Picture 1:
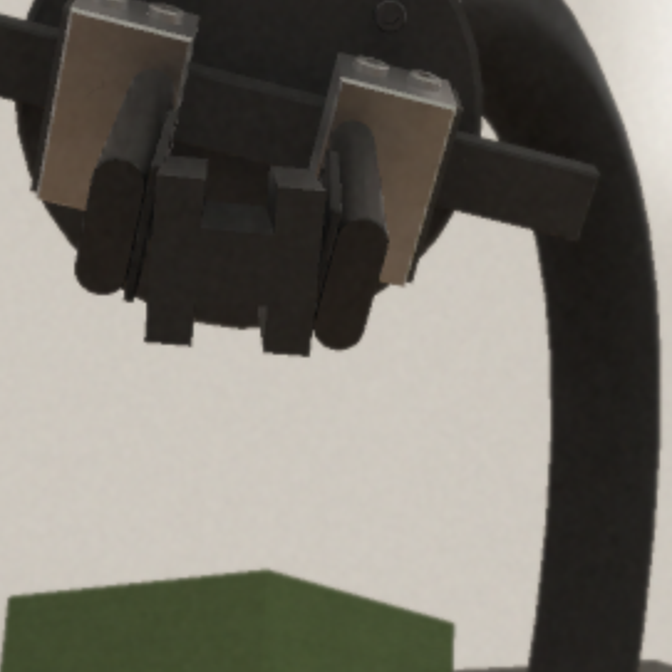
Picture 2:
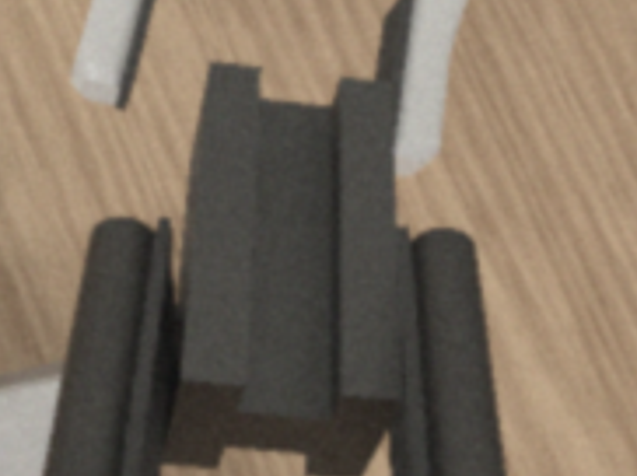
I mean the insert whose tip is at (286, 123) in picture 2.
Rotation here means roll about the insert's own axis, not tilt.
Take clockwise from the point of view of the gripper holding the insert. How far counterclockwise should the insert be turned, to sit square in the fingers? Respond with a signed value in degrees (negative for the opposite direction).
8
